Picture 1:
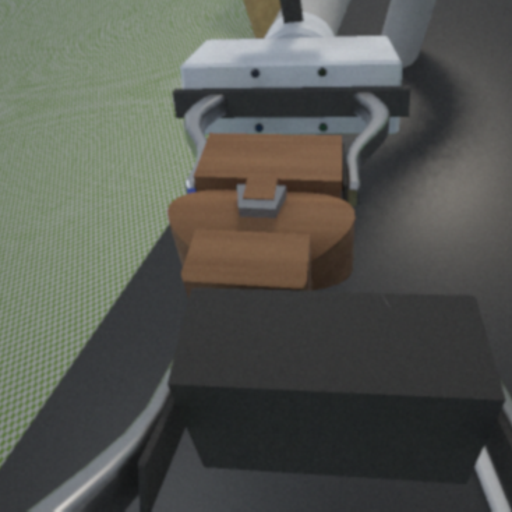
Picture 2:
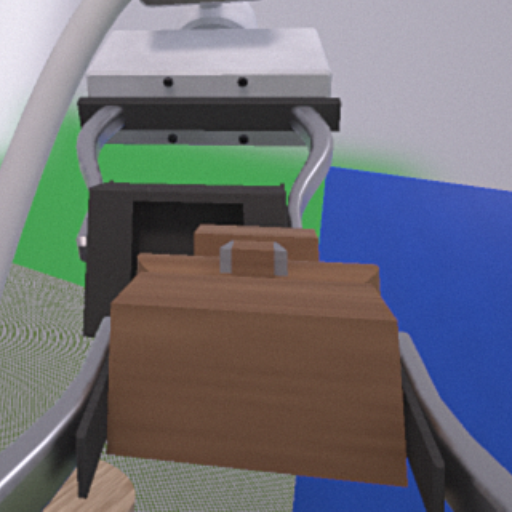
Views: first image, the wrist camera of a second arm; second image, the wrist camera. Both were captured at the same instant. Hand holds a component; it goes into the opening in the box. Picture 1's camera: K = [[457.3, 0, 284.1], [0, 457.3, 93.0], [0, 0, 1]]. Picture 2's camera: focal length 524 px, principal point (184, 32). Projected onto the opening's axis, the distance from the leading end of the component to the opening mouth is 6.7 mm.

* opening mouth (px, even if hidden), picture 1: (327, 338)
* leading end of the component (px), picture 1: (248, 318)
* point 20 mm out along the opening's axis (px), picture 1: (326, 265)
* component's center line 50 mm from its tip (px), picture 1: (272, 180)
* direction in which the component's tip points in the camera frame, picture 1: [-0.11, 0.56, -0.82]
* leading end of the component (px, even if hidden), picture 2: (257, 285)
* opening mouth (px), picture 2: (186, 261)
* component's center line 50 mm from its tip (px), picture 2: (251, 360)
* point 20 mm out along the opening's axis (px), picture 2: (178, 279)
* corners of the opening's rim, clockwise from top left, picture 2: (132, 200), (243, 203), (244, 326), (129, 320)
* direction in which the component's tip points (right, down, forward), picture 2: [0.16, 0.19, 0.97]
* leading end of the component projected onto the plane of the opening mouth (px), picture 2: (257, 278)
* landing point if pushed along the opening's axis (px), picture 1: (244, 344)
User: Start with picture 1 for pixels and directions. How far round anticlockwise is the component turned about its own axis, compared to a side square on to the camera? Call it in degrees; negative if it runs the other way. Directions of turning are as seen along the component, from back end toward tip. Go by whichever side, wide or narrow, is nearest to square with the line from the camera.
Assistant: -12
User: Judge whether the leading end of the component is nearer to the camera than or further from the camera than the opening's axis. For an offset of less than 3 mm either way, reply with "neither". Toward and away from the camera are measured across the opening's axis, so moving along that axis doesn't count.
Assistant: further
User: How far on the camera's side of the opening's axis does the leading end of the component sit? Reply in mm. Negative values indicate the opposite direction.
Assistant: -6
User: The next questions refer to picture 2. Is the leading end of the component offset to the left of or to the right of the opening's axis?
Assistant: right
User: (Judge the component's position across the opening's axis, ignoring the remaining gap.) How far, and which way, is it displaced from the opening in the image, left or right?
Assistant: 20 mm right
